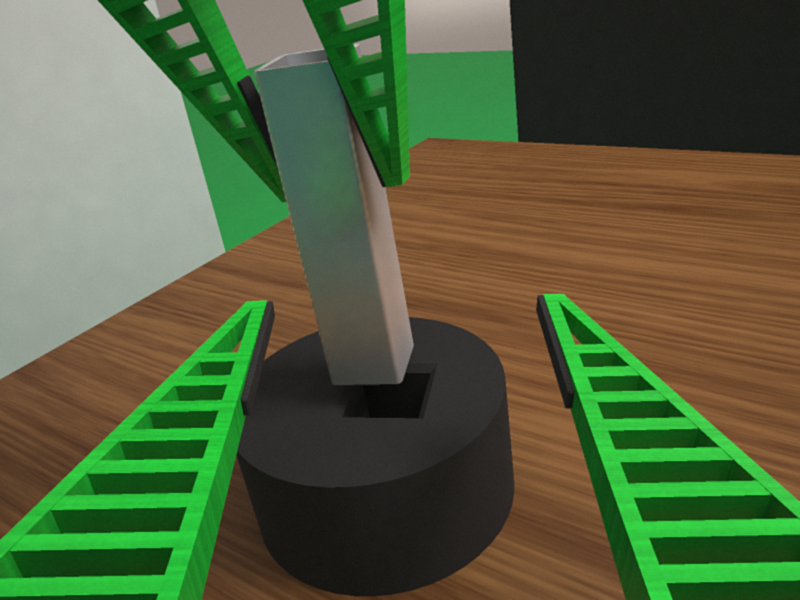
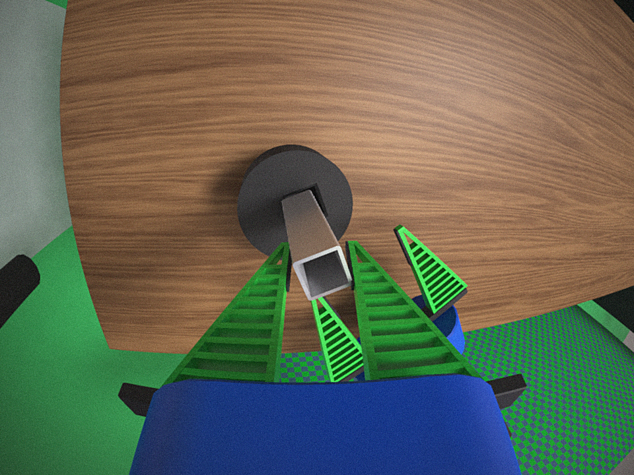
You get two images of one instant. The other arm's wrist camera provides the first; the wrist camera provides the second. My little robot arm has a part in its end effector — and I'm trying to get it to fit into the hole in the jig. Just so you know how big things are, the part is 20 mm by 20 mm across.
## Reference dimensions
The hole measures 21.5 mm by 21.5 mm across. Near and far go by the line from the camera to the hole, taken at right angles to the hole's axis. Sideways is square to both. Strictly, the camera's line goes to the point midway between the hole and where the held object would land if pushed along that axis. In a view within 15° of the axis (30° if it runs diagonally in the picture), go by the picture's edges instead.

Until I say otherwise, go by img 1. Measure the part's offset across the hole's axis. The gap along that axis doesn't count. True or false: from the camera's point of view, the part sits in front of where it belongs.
False

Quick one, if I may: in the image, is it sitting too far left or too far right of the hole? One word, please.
left

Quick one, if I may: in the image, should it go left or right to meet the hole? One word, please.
right

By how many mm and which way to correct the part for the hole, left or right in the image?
2.2 mm right

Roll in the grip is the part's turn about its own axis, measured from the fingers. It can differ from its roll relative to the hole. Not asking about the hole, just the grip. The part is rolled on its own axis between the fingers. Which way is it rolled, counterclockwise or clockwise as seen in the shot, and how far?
Counterclockwise, 18°
